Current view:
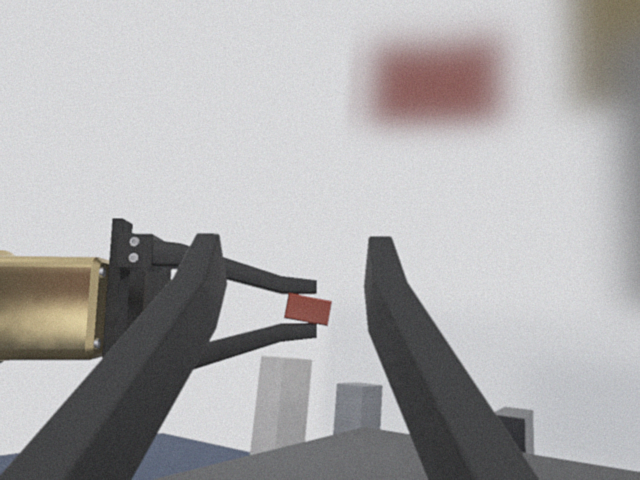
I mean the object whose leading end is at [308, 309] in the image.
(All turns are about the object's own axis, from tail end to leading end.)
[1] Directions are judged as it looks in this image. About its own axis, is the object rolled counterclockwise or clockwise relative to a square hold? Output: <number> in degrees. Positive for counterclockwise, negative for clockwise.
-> -10
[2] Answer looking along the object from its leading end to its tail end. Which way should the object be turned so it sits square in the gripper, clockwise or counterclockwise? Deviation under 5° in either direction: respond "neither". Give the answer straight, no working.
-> counterclockwise
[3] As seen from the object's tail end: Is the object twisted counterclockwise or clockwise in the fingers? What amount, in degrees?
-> 10° counterclockwise
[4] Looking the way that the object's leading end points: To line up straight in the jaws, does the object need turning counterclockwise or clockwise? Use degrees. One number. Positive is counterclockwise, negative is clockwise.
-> -10
